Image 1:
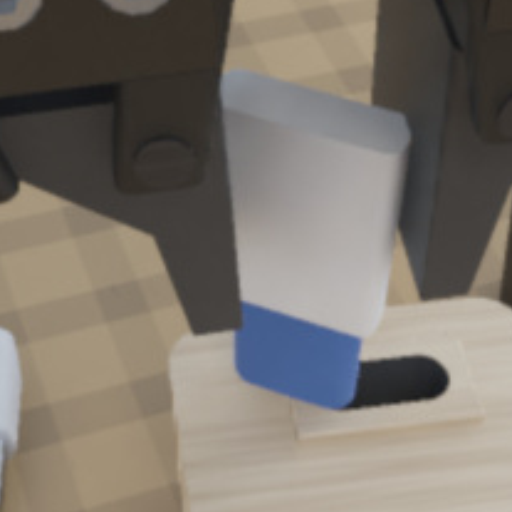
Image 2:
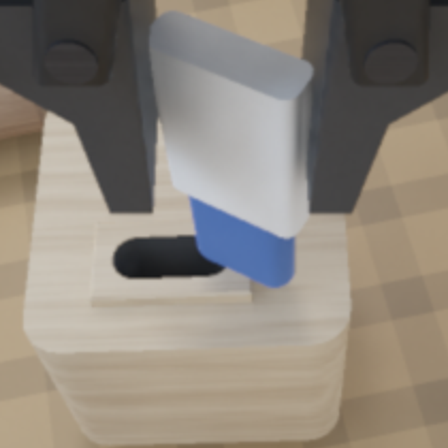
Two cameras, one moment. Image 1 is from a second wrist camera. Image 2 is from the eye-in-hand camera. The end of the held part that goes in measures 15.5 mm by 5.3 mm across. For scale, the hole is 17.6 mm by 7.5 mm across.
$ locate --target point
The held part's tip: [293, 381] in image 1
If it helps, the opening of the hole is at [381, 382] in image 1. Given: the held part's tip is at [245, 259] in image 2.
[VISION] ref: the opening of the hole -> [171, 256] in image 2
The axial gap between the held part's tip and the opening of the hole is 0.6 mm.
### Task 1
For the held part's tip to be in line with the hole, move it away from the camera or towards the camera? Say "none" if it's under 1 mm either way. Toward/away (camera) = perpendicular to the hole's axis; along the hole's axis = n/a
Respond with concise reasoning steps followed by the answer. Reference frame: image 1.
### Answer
Image 1: bottom at [293, 381], hole at [381, 382]
Image 2: bottom at [245, 259], hole at [171, 256]
Let g be the gap along the axis, d the offset away from image 1's camera, and s the offset to the right in image 1
s ≈ -10.8 mm
In image 1 it looks -1.7 mm out along the axis: 0.63 g + 0.78 d + 0.05 s = -1.7
In image 2 it looks -2.7 mm out along the axis: 0.56 g - 0.72 d + 0.41 s = -2.7
Solving: g = 0.6 mm, d = -2.0 mm
Answer: away

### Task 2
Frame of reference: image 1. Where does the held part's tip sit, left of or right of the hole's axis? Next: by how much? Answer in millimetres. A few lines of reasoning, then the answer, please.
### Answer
Bottom at [293, 381], hole at [381, 382]
Gap along the axis ≈ 0.6 mm
Pushed straight in, it lands at [293, 384]
Its miss has a component of 86.8 px left
Scale that way ≈ 8.03 px/mm
Offset = 86.8 / 8.03 = 10.8 mm
Answer: left, 10.8 mm

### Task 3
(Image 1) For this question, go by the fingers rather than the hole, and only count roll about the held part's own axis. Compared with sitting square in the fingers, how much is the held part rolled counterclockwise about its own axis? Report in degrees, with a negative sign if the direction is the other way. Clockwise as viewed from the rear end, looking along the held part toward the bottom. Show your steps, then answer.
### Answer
Across its bottom, its midline runs from [239, 363] to [349, 399]
Square in the fingers, that would run from [235, 387] to [351, 374]
So it's rolled about 31° clockwise
Answer: -31

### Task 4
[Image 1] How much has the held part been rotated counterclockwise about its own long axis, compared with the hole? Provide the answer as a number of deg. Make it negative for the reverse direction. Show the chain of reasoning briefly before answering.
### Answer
Across its bottom, its midline runs from [239, 363] to [349, 399]
Matched to the hole, that would run from [235, 387] to [351, 374]
So it's rolled about 31° clockwise
Answer: -31
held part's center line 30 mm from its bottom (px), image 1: [306, 190]
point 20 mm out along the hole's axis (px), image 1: [402, 266]
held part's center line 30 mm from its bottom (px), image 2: [232, 115]
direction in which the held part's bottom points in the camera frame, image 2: [0.07, 0.42, 0.90]
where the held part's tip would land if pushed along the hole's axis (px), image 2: [246, 261]
